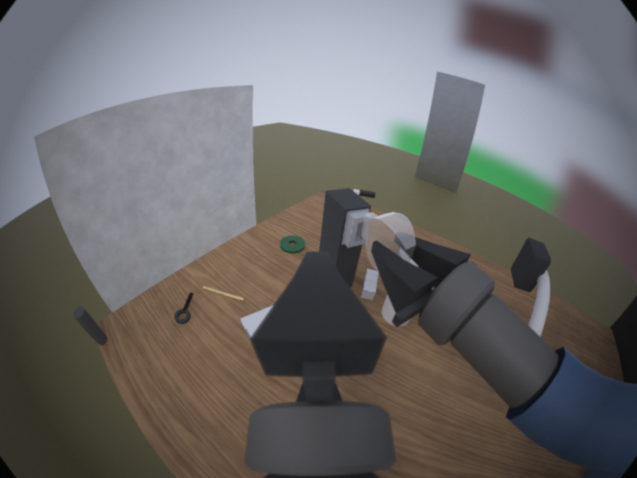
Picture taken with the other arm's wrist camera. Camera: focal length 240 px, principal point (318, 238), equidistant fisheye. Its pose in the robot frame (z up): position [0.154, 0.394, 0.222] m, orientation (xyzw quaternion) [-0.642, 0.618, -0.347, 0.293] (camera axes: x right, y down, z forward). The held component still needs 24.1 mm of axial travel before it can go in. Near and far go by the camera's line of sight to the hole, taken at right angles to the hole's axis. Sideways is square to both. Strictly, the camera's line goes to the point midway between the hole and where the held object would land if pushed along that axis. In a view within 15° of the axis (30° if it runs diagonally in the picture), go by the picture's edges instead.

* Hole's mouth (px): (360, 231)
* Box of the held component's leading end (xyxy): [361, 212, 372, 235]
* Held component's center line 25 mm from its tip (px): (384, 238)
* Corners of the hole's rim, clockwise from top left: (358, 222), (366, 221), (362, 240), (354, 242)
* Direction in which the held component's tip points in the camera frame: [-0.48, -0.54, 0.69]
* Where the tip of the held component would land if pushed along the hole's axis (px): (353, 211)
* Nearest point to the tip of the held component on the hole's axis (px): (372, 244)
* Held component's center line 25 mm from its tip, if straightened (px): (382, 239)
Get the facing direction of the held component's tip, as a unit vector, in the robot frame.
[0.88, 0.48, -0.01]
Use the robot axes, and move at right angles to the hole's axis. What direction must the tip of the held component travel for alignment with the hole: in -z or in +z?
-z
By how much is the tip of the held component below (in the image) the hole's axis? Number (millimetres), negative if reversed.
-10.2
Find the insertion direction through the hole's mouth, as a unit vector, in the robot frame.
[0.91, 0.40, 0.00]
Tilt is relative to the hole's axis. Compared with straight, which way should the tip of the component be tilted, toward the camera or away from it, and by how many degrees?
Away from the camera, 3°
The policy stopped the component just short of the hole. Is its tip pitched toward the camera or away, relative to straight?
Its tip is pitched toward the camera.
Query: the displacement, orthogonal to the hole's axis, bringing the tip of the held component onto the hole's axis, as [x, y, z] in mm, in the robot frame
[5.6, -12.7, -27.6]
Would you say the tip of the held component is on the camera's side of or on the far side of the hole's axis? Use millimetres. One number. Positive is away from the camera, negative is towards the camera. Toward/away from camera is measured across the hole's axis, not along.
-29.2
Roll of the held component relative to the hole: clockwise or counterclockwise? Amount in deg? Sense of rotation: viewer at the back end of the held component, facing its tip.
4° counterclockwise
